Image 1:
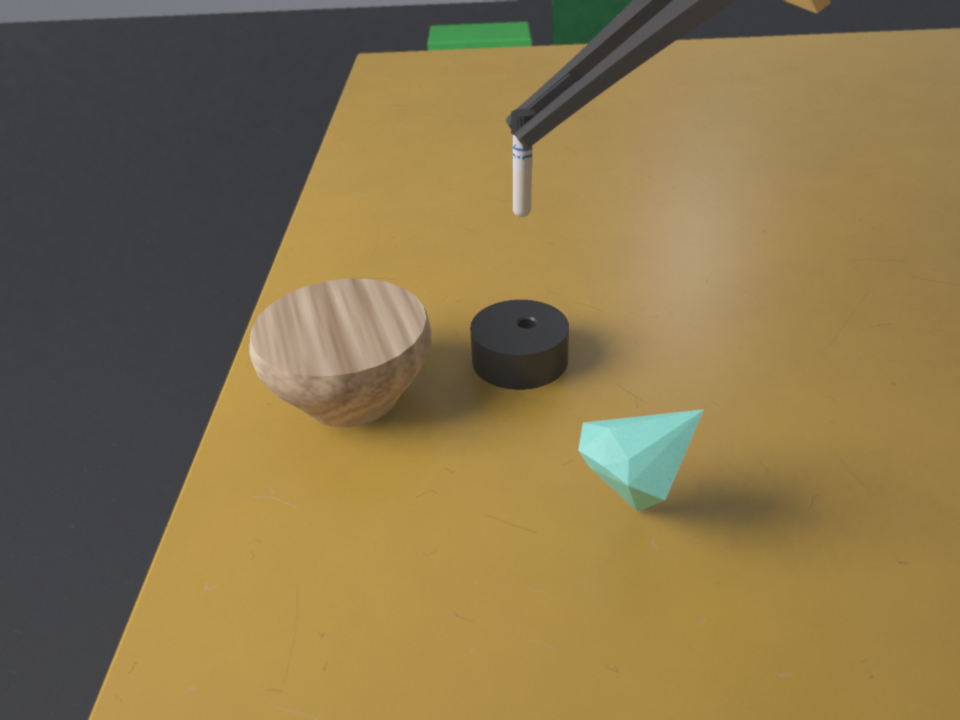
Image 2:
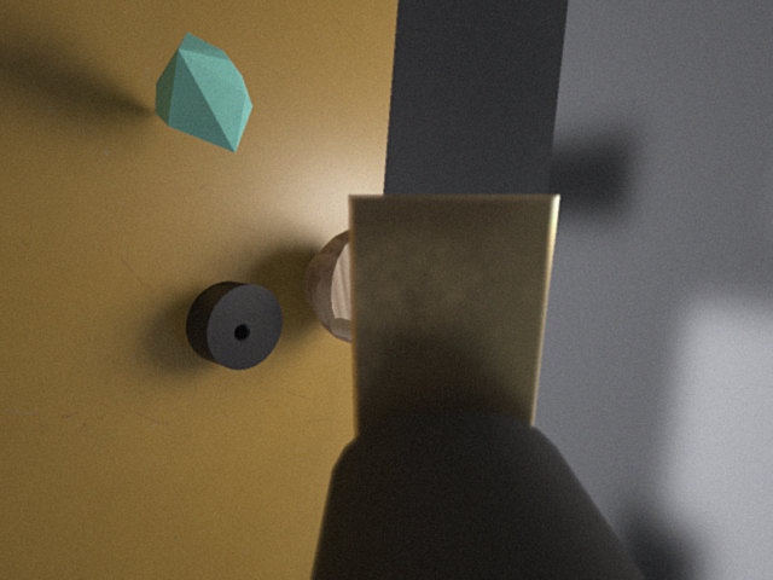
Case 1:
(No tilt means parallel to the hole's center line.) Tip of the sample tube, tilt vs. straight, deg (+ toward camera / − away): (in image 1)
2.3°
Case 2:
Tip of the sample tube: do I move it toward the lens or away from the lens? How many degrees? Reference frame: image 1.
Away from the lens, 2.3°
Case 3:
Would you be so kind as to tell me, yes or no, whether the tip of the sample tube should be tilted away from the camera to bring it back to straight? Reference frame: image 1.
Yes
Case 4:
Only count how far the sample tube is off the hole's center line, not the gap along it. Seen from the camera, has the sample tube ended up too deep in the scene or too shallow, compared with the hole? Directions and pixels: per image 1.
Too shallow
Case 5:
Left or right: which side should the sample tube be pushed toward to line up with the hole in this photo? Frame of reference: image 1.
right
